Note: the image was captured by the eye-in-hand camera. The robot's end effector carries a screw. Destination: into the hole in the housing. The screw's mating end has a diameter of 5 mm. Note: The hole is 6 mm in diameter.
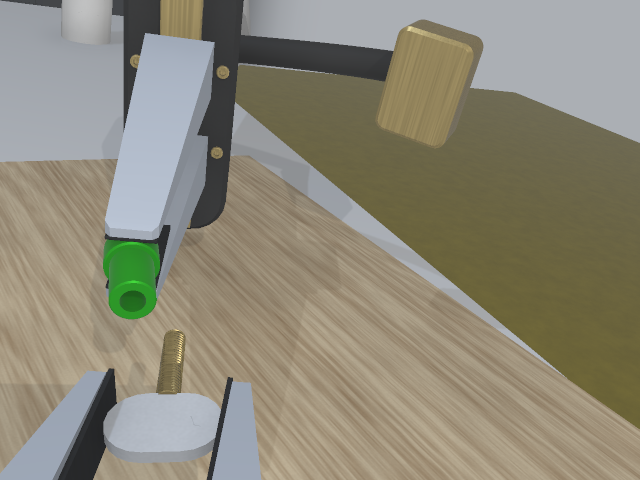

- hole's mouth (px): (132, 301)
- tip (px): (175, 337)
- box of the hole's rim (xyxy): [119, 290, 146, 311]
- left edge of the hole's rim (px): (119, 302)
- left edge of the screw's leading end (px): (164, 337)
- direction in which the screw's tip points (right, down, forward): [-0.12, -0.49, 0.86]
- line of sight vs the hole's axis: 34.1 degrees
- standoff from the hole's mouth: 10 mm
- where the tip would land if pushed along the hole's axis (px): (172, 313)
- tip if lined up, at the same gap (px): (133, 325)
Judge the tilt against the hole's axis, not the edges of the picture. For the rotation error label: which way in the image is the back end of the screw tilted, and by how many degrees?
Left, 7.8°
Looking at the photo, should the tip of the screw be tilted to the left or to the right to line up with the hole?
To the left.
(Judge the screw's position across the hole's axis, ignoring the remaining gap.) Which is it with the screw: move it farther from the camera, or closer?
Move it closer to the camera, 4 mm.
